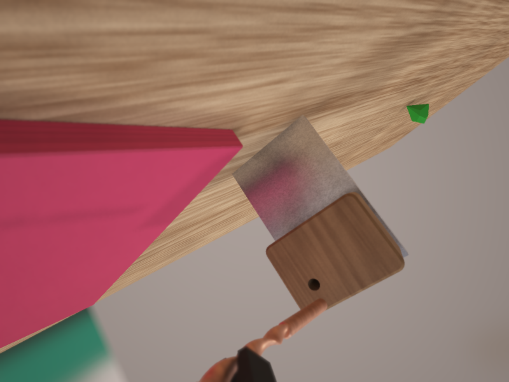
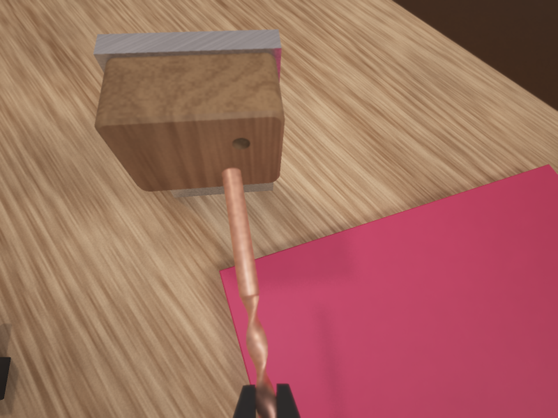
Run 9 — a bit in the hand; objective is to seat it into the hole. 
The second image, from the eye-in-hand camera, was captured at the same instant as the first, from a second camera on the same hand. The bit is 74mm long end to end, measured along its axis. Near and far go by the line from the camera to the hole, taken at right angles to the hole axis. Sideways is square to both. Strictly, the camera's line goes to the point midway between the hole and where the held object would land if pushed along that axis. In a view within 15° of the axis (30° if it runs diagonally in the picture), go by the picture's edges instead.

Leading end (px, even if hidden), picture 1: (321, 304)
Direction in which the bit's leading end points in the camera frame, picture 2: [-0.18, -0.95, 0.24]
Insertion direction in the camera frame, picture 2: [-0.11, -0.90, 0.42]
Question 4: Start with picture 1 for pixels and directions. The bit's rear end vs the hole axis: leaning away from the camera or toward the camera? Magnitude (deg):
Toward, 1 degree
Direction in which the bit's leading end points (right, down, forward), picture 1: [0.55, 0.09, 0.83]
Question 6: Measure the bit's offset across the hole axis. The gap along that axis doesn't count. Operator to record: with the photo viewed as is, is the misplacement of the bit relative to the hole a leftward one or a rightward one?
Rightward
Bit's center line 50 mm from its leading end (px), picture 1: (253, 351)
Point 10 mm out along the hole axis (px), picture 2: (243, 171)
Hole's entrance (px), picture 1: (313, 284)
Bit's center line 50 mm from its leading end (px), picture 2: (261, 372)
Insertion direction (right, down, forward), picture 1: [0.40, -0.02, 0.92]
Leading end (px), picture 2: (231, 170)
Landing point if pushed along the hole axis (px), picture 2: (229, 131)
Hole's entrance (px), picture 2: (241, 143)
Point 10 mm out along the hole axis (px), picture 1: (309, 292)
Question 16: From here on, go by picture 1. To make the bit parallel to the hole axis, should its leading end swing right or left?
Left
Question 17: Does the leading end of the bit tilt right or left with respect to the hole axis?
Right
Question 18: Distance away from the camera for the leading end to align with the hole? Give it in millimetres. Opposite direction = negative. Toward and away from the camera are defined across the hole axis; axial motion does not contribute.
0.0
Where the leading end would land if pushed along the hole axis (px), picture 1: (327, 293)
